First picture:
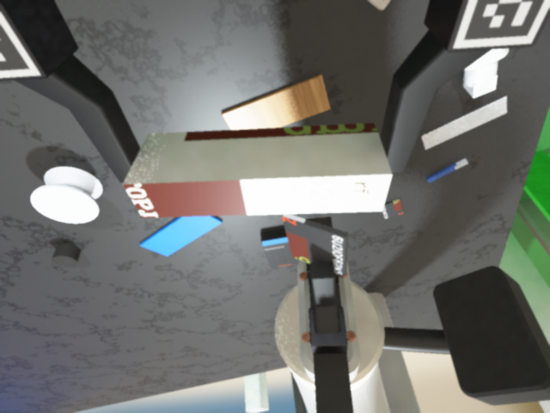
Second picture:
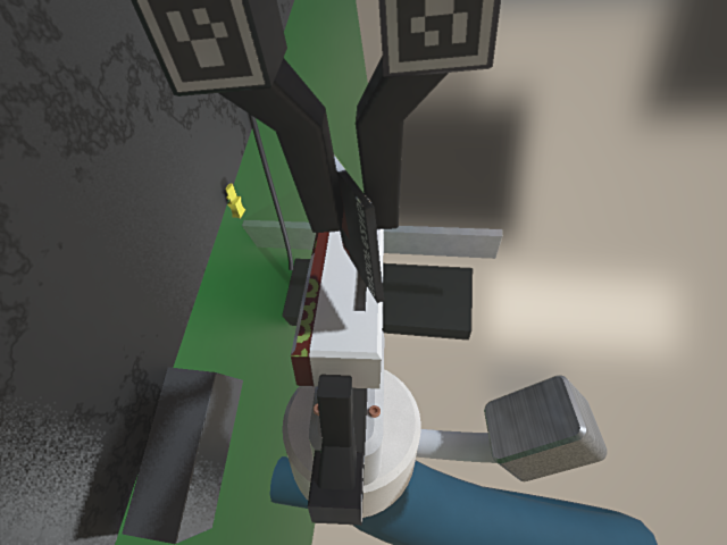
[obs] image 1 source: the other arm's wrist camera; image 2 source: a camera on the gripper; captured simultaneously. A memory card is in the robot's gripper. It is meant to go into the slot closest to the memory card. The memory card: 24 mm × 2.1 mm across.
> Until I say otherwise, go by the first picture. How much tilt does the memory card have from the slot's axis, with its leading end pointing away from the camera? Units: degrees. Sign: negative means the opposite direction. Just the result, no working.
-6
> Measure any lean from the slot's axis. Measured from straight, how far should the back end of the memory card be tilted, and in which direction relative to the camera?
6°, toward the camera
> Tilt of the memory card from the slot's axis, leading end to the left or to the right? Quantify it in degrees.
Left, 5°
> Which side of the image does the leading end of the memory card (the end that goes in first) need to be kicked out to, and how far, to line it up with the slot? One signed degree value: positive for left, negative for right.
-5°
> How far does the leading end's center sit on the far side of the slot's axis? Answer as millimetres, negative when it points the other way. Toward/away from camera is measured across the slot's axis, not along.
-0.7
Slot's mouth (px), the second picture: x=361, y=280
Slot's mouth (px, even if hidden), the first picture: x=287, y=200
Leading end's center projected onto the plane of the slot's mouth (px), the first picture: x=314, y=201
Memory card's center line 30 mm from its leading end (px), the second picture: x=348, y=185
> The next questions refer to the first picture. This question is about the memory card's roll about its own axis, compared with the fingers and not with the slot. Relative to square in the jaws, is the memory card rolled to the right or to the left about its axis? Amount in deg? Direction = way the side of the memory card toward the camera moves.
Left, 26°
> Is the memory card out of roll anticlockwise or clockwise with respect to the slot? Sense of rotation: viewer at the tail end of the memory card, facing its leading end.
Anticlockwise
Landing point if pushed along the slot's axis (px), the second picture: x=362, y=300
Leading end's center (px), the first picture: x=313, y=224
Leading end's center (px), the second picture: x=362, y=272
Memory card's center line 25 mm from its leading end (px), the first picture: x=317, y=257
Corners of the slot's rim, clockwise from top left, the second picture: x=357, y=253, x=368, y=254, x=365, y=311, x=352, y=310
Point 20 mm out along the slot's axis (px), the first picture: x=289, y=237
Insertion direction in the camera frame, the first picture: [-0.07, -0.67, -0.74]
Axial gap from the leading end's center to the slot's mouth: 11.5 mm
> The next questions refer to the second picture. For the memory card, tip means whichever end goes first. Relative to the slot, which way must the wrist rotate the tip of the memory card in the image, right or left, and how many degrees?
Left, 6 degrees
